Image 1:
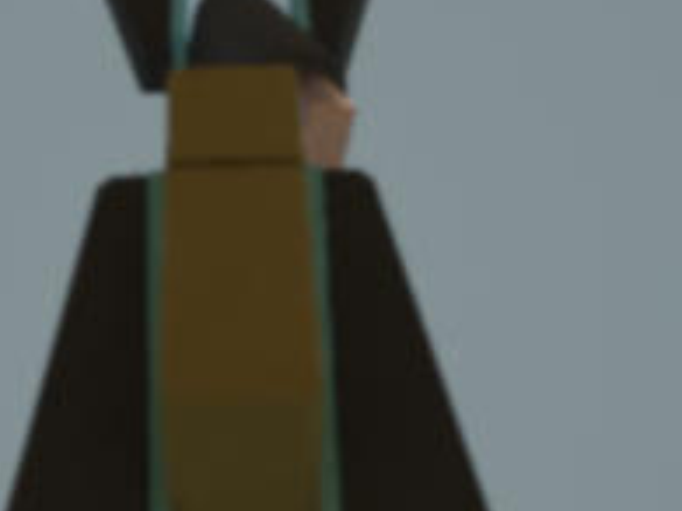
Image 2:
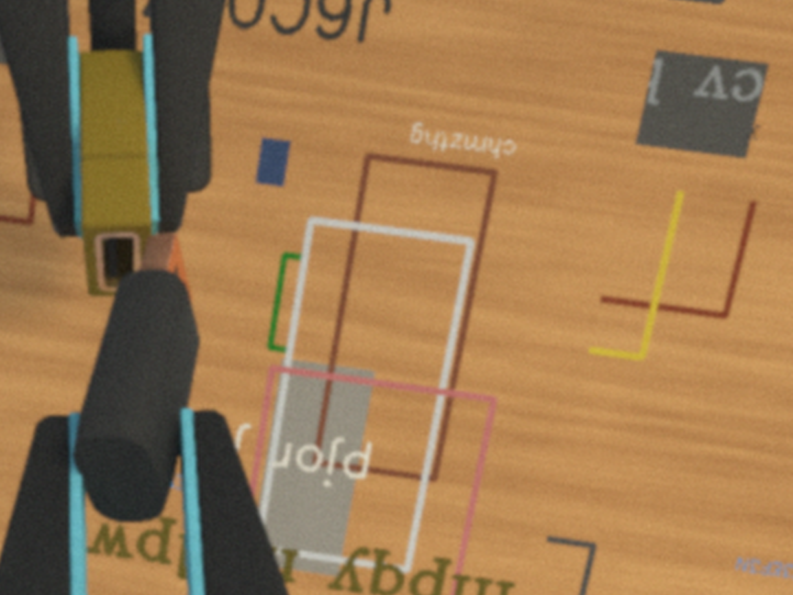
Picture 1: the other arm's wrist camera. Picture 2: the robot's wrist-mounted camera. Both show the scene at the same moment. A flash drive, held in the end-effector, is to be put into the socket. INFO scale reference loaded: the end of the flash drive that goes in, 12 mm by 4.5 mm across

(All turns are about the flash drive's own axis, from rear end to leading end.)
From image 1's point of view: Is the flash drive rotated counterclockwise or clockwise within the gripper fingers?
clockwise
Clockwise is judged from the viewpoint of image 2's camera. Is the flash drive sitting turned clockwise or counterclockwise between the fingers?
counterclockwise
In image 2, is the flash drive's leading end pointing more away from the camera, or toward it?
away
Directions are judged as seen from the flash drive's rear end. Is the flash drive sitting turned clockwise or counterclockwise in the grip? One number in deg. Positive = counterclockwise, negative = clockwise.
+13
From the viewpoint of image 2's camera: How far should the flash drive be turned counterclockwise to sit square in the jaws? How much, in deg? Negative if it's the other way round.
-13
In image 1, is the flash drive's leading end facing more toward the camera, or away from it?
toward
